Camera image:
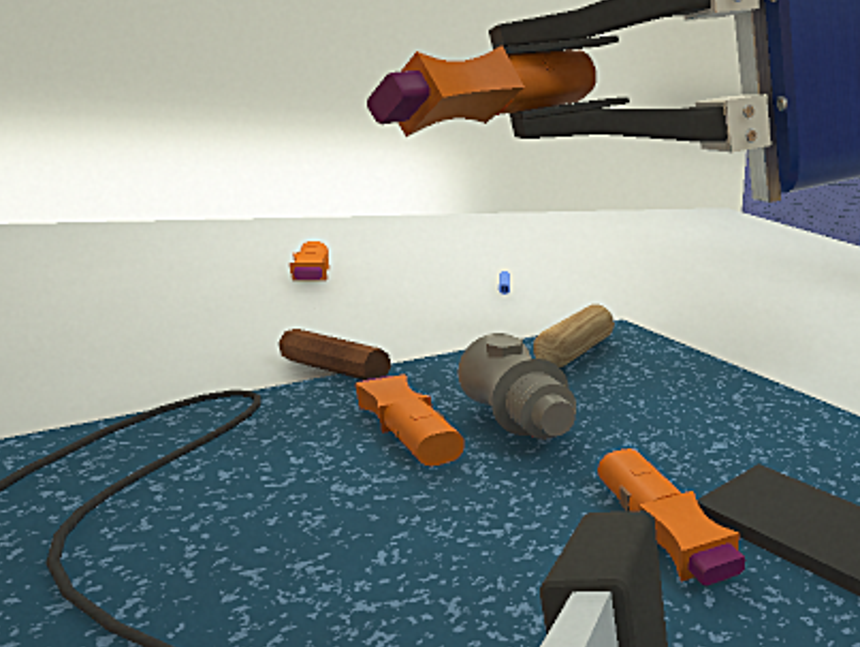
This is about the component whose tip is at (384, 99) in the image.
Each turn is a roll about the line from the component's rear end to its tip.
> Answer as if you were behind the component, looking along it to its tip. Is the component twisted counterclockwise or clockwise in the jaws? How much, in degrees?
clockwise, 23.8 degrees
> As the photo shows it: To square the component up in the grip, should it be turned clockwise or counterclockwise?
clockwise
